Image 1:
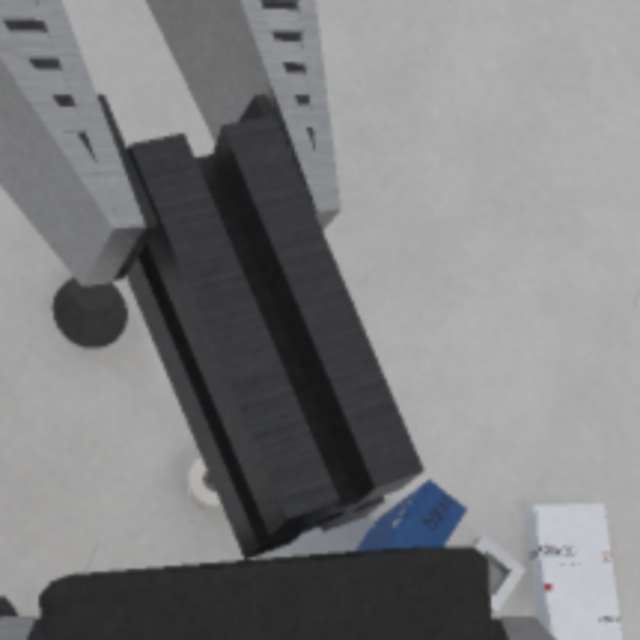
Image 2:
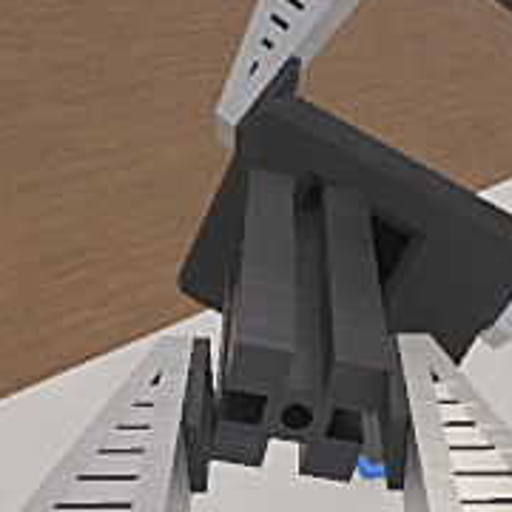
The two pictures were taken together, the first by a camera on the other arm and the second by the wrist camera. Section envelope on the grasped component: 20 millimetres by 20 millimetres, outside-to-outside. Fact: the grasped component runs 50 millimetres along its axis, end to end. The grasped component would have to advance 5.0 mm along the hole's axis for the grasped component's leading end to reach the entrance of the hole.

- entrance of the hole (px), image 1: (269, 560)
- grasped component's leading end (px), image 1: (330, 518)
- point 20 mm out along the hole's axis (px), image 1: (257, 410)
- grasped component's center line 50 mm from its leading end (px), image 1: (187, 179)
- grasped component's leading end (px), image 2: (294, 232)
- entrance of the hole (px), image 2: (334, 261)
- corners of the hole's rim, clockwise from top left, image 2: (310, 182), (412, 238), (358, 335), (260, 282)
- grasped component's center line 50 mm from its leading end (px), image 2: (296, 416)
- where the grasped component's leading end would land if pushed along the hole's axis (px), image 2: (299, 227)
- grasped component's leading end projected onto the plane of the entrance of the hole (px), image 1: (333, 555)

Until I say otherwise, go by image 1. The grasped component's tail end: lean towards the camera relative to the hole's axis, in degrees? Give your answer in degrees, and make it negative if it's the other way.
-8

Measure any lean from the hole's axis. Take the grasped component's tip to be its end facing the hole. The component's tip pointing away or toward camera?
toward

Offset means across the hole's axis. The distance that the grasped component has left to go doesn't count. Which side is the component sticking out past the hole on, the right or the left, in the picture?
right

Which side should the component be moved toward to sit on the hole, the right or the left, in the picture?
left

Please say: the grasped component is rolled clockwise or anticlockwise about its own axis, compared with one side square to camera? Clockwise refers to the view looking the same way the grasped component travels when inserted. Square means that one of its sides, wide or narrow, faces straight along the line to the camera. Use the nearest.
anticlockwise

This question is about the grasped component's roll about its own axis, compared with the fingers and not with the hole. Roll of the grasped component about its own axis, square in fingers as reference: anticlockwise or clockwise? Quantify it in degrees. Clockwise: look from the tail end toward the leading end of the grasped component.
clockwise, 14°

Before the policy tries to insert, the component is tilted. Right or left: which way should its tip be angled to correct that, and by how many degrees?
Left, 18 degrees

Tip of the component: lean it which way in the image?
Left

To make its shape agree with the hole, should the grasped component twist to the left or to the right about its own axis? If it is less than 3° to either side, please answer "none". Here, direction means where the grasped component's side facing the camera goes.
left

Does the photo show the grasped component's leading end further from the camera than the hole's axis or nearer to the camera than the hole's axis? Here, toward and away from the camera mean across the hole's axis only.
nearer

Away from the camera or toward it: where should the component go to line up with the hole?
Away from it
